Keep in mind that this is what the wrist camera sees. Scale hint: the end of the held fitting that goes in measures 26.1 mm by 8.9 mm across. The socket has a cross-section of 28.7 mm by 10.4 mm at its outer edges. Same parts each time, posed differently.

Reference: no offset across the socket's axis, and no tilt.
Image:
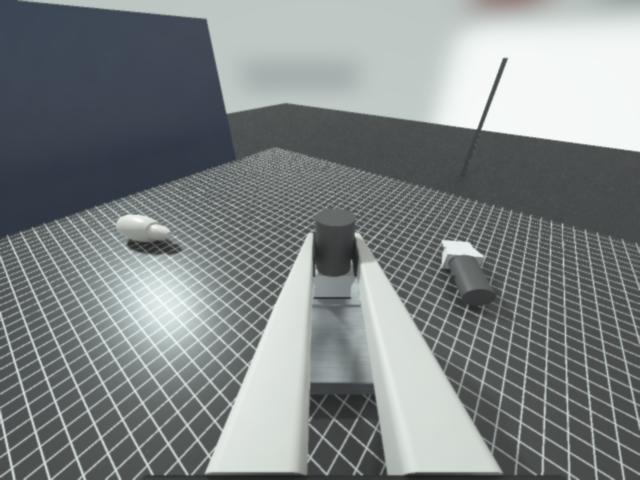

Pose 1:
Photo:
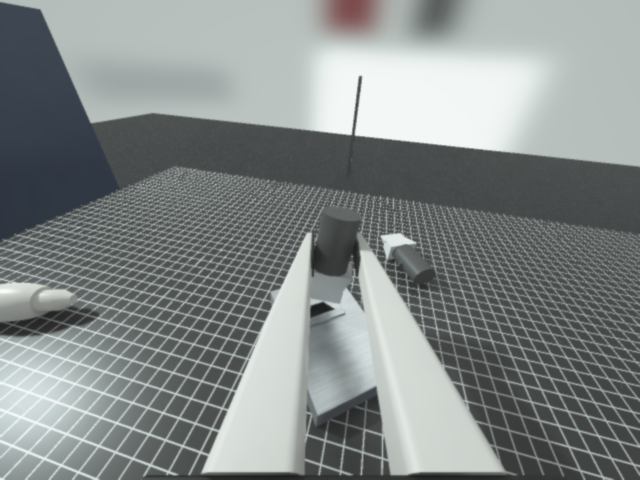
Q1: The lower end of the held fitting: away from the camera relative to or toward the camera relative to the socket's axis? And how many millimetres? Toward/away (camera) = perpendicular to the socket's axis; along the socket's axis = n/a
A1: Away, 3 mm
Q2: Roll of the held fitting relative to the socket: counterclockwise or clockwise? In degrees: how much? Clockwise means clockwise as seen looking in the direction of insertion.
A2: Clockwise, 30°
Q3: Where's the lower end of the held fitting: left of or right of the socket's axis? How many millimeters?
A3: Right, 4 mm
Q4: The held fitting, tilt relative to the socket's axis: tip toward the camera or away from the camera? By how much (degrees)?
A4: Toward, 5°
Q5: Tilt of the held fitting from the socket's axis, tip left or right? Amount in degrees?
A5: Left, 6°
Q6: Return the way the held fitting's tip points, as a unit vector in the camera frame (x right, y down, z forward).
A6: [-0.17, 0.85, 0.49]
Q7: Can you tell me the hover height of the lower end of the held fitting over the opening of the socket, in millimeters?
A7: 12 mm

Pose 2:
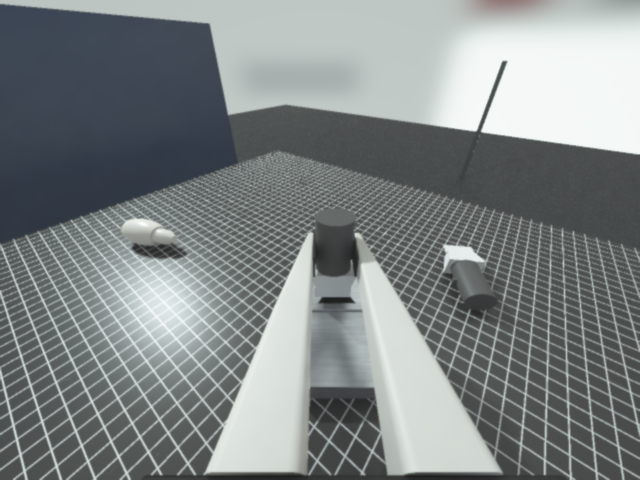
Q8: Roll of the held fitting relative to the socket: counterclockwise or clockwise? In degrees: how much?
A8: 0°
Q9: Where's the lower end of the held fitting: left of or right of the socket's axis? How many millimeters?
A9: Left, 3 mm
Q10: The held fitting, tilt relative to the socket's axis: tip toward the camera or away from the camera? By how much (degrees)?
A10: 0°
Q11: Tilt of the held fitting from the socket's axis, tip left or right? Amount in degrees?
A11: 0°
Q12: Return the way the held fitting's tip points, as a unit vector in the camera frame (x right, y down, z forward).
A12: [0.00, 0.79, 0.61]
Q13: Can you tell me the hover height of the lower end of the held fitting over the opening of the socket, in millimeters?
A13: 6 mm

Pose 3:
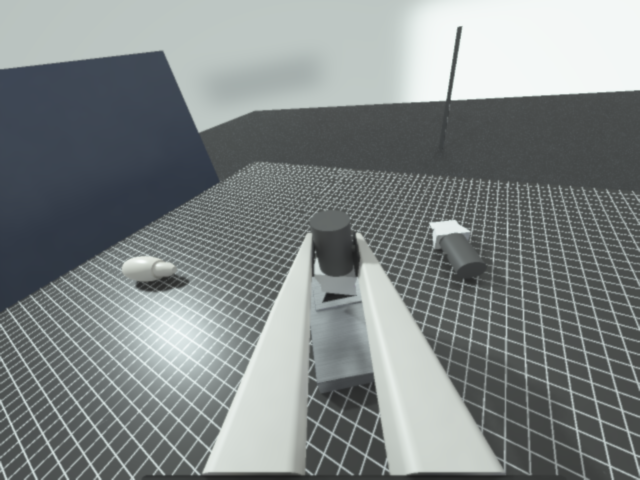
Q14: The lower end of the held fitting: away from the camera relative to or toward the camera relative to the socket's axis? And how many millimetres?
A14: Toward, 5 mm
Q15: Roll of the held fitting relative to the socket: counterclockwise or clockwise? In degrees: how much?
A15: Clockwise, 21°
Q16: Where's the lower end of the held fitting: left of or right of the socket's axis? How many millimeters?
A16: Right, 2 mm
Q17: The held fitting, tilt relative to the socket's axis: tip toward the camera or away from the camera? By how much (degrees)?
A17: Away, 4°
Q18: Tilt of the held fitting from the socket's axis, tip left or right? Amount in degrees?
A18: 0°
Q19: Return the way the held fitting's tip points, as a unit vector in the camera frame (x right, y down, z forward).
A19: [0.14, 0.73, 0.67]
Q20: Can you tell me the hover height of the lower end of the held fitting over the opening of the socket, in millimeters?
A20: 12 mm

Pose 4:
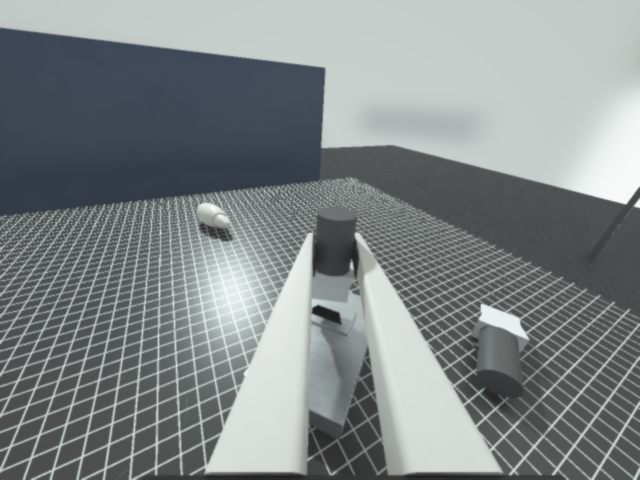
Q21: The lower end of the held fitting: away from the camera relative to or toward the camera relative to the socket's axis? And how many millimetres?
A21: Away, 5 mm
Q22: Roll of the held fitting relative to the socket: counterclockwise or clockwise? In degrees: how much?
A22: Counterclockwise, 16°
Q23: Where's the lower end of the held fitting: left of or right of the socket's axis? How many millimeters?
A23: Right, 1 mm
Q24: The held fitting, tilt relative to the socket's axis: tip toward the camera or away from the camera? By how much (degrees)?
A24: 0°
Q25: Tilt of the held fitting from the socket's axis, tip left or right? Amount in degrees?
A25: 0°
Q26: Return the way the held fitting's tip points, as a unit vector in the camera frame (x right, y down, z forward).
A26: [-0.05, 0.86, 0.51]
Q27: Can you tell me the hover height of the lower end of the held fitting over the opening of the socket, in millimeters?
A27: 12 mm

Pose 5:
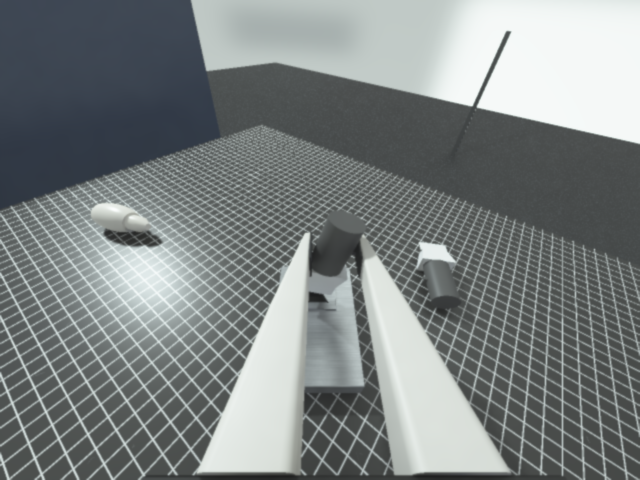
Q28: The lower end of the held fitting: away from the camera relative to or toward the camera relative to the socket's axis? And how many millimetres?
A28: Away, 1 mm
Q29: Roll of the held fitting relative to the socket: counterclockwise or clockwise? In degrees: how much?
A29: Clockwise, 1°
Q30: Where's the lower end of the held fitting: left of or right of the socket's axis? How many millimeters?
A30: Right, 3 mm
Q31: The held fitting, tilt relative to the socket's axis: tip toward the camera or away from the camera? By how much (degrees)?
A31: Toward, 2°
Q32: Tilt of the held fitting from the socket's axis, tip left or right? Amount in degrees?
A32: Left, 14°
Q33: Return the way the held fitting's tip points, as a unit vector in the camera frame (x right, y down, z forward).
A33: [-0.30, 0.70, 0.64]
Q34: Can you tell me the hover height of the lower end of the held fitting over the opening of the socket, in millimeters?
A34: 11 mm
